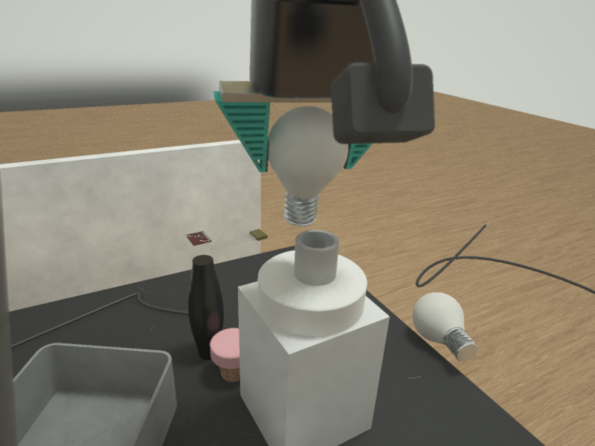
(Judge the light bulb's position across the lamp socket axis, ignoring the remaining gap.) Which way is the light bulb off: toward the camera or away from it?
Away from the camera, 11.5 mm.
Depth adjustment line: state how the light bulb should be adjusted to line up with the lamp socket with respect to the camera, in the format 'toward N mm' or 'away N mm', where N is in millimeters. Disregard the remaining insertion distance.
toward 11.5 mm
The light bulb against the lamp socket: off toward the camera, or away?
away
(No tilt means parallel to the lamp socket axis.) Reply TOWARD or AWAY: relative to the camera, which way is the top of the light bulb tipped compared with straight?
TOWARD
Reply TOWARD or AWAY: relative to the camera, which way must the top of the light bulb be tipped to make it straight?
AWAY
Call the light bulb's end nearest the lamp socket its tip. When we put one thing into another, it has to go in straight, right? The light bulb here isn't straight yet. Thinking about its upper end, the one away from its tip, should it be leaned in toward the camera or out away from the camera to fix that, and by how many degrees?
Out away from the camera, 8 degrees.
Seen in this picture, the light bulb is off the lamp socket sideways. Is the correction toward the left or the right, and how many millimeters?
Toward the right, 14.6 mm
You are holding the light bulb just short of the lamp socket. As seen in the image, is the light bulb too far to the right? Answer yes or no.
No
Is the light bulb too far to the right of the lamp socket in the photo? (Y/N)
N
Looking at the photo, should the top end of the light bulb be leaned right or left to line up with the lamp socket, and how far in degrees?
Left, 3°
